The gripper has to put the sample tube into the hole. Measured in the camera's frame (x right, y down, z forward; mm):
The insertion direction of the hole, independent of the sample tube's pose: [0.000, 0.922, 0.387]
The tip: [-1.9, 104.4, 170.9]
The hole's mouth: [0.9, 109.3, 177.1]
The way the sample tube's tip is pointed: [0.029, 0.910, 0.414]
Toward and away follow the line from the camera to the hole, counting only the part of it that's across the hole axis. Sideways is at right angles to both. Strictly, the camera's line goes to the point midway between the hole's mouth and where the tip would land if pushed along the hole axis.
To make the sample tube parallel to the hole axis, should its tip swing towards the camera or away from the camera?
Towards

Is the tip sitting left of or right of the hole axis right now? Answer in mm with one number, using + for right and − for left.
-3

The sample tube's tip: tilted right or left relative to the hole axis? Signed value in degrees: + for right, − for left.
2

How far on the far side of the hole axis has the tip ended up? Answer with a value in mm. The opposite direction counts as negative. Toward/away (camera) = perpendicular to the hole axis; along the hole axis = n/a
-4
